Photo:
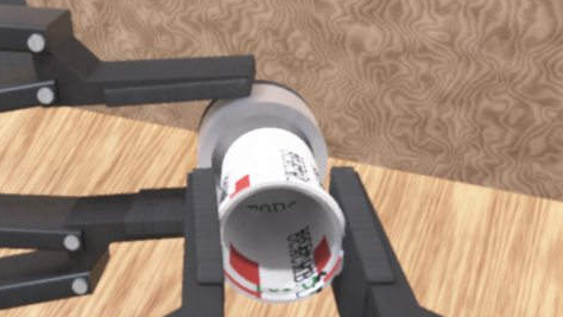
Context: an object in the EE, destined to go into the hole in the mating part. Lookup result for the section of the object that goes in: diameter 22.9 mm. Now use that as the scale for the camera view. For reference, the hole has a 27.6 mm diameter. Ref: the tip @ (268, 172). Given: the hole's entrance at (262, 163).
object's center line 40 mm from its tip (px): (278, 243)
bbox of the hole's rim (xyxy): [211, 114, 314, 210]
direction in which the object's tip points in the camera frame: [0.10, -0.35, 0.93]
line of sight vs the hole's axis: 21°
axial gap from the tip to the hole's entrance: 1.77 cm
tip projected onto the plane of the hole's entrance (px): (263, 148)
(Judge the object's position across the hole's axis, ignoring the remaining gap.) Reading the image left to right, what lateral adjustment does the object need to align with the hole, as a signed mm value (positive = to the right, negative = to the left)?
-1.0 mm
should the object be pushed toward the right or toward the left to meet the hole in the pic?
toward the left
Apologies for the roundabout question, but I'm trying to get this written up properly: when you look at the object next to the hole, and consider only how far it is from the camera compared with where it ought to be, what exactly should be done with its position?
Move it farther from the camera
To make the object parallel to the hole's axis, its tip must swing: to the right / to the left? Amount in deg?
left, 2°
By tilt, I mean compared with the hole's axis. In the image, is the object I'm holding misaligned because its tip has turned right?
Yes
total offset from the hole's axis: 0.44 cm
